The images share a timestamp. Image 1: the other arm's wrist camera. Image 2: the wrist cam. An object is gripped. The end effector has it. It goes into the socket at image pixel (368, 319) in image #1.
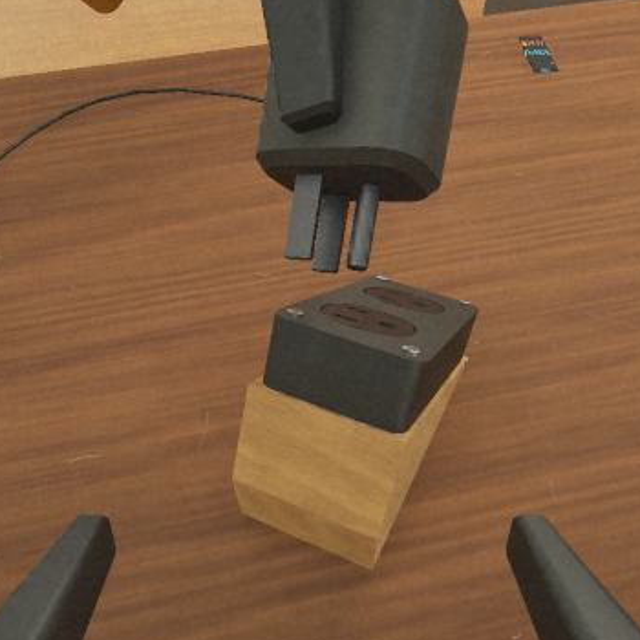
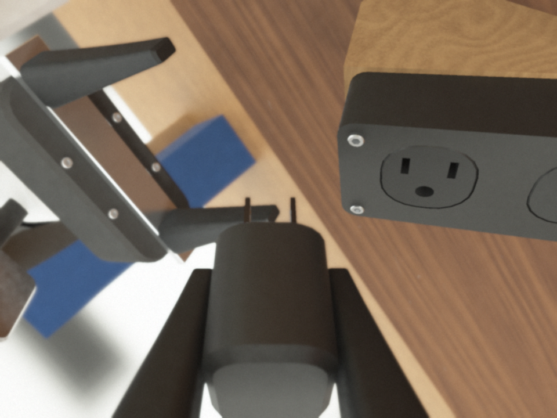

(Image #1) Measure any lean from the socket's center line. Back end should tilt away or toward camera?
toward
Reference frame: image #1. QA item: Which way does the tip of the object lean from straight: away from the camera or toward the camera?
The tip leans 19° toward the camera.
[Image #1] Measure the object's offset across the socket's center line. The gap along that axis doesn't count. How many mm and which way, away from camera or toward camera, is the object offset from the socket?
40.7 mm toward the camera.
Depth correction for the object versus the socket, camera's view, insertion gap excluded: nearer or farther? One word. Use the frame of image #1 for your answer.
farther
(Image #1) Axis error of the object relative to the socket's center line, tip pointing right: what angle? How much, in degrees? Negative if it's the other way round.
+4
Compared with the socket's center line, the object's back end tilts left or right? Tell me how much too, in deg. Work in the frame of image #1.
Left, 4°
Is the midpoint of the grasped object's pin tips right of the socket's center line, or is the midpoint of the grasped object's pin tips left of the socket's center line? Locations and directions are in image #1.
Left
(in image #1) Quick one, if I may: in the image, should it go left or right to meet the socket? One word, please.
right
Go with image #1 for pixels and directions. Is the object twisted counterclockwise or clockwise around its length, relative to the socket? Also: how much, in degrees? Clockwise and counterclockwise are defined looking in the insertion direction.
Clockwise, 8°
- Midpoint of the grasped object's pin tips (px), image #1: [332, 267]
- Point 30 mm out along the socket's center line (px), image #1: [395, 213]
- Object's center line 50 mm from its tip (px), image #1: [371, 24]
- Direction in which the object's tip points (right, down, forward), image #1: [-0.16, 0.98, 0.13]
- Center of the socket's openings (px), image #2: [426, 179]
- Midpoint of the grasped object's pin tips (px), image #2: [270, 216]
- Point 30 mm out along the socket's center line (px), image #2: [416, 271]
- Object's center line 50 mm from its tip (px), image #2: [270, 383]
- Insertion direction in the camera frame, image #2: [0.26, -0.82, 0.51]
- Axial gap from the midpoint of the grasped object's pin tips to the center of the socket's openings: 1.94 cm
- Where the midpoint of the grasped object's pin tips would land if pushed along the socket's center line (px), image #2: [286, 165]
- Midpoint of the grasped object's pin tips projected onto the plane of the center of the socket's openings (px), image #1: [314, 350]
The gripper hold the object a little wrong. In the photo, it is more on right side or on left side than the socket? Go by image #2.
Left side
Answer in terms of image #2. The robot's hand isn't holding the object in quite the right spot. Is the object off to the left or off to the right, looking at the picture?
It's off to the left.
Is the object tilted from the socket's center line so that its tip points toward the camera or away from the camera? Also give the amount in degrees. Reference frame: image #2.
Away, 12°
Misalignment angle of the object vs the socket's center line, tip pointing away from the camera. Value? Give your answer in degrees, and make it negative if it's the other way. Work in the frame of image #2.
+12
